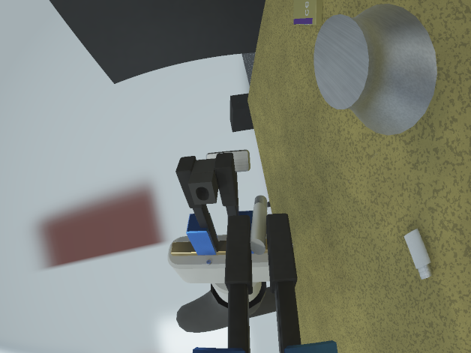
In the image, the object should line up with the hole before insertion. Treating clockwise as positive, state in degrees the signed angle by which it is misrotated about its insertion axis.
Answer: -8°

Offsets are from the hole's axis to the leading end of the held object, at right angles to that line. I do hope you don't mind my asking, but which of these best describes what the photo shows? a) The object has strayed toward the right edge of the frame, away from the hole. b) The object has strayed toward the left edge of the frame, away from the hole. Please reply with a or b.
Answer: a

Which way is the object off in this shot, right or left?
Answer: It's off to the right.

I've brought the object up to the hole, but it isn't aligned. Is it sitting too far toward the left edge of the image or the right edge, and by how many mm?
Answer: The right edge, 31 mm

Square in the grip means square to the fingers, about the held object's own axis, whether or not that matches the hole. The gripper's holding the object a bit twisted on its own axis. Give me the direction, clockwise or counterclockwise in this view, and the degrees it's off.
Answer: Counterclockwise, 8°

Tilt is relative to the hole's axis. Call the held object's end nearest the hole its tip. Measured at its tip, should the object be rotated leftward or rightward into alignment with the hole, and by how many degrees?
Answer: Leftward, 6°

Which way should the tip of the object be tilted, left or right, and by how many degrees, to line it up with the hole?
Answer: Left, 6 degrees
